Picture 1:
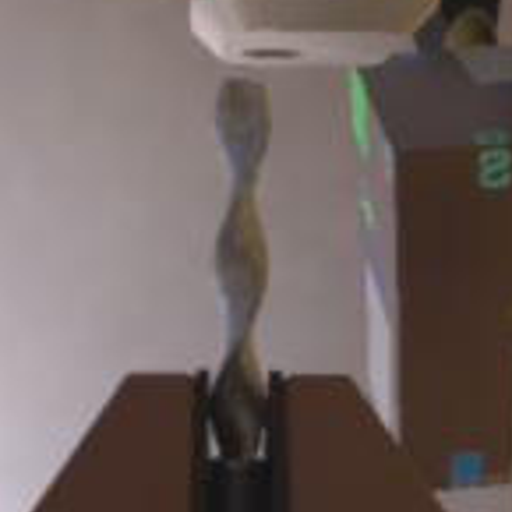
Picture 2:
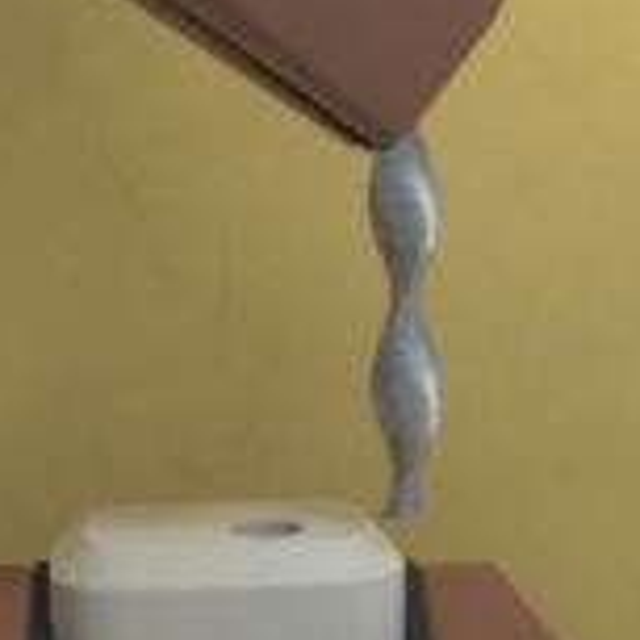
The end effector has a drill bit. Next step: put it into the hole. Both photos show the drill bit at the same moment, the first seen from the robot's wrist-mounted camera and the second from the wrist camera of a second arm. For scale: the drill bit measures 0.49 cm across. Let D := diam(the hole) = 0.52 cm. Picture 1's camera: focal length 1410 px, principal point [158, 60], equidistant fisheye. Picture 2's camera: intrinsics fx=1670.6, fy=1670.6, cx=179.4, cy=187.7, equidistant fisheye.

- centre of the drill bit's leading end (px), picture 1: [243, 81]
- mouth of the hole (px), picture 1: [272, 54]
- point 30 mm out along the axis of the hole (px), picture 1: [267, 434]
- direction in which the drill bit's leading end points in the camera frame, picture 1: [0.02, -0.99, 0.13]
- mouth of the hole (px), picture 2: [266, 528]
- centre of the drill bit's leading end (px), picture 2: [407, 513]
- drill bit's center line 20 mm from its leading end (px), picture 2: [404, 217]
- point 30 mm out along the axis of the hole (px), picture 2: [258, 88]
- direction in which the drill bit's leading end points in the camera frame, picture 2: [0.02, 1.00, 0.02]
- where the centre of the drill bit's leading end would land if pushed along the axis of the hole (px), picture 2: [407, 529]
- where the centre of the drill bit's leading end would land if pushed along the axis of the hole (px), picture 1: [243, 68]
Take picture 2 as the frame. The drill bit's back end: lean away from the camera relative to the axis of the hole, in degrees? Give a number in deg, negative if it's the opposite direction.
0
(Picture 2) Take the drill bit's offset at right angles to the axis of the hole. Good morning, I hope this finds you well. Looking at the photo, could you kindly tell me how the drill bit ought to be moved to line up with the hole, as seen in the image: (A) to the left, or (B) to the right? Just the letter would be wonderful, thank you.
A
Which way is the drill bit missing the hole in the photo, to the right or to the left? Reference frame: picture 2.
It's missing it to the right.
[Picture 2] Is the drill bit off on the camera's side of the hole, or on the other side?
the camera's side
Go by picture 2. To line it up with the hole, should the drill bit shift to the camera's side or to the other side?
the other side
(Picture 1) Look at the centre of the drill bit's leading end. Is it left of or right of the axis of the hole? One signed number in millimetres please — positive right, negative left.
-2.4
